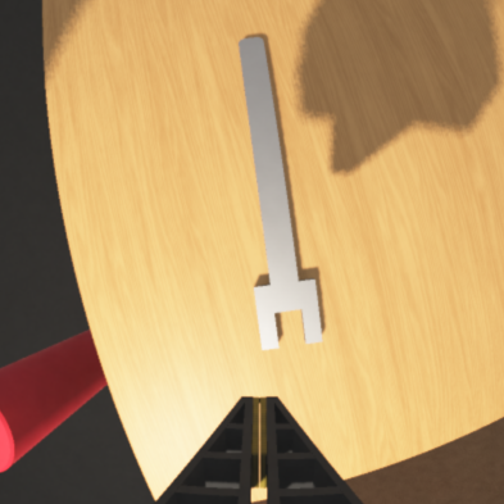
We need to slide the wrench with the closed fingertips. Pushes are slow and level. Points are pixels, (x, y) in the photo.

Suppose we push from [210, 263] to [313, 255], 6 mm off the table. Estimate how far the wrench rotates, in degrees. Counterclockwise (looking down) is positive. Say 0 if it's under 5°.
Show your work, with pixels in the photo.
In the photo, it goes mostly right.
The center of mass is at [272, 197].
The push's line passes below the center of mass.
Pushing right, below the center of mass, turns it counterclockwise.
Answer: 18
